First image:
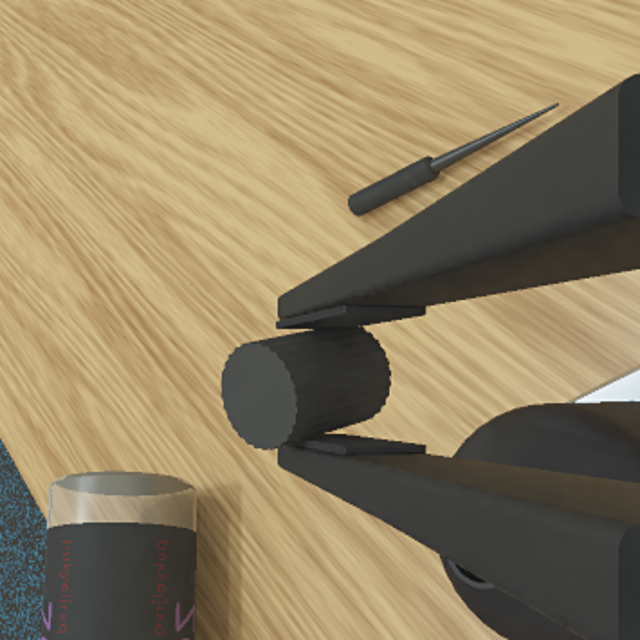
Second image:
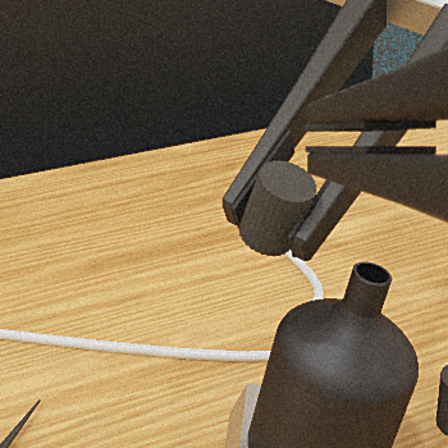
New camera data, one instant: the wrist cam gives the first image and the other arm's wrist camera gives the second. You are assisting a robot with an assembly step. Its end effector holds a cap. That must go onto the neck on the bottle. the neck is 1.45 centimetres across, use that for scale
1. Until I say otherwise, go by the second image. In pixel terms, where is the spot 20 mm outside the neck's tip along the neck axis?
[388, 226]
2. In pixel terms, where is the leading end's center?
[266, 234]
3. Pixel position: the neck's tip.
[372, 273]
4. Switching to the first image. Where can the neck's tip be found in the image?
[479, 551]
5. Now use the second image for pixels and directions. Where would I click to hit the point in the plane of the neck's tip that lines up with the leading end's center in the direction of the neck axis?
[260, 255]
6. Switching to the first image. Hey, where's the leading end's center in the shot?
[351, 372]
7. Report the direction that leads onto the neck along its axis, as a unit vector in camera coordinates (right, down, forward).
[0.67, 0.00, 0.74]
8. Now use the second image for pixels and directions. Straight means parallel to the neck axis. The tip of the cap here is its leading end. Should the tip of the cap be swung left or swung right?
It should be swung right.
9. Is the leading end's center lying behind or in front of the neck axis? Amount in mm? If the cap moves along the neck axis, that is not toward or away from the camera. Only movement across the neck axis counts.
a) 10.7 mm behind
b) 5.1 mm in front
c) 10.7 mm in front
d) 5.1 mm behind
c
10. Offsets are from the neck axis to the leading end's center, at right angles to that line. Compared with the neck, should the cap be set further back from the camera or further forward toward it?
Further back
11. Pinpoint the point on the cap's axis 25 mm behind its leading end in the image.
[287, 183]
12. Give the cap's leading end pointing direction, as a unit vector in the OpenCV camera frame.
[-0.26, 0.75, 0.61]
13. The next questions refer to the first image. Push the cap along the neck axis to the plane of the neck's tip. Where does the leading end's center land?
[373, 373]
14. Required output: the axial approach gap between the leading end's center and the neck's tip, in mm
8.6 mm
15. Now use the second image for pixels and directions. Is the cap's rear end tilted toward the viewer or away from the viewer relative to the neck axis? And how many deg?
toward, 11.4°
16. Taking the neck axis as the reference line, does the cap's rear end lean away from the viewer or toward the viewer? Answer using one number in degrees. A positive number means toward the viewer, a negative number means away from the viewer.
+11.4
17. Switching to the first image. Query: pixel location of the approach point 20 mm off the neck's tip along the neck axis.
[429, 566]
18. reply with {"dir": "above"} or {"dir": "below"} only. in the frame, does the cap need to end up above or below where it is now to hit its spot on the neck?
{"dir": "below"}
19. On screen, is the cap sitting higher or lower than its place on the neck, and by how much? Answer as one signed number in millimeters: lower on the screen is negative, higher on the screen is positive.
+37.0 mm
